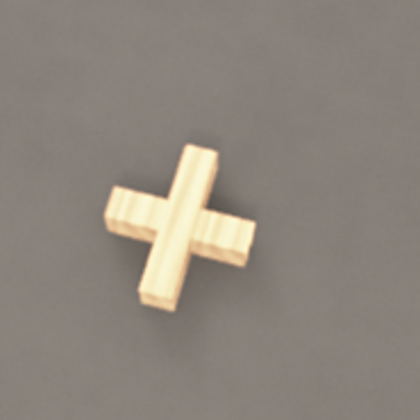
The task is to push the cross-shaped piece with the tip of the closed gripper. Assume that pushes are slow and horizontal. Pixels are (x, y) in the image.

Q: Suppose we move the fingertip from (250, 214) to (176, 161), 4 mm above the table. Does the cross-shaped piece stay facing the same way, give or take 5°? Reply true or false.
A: false
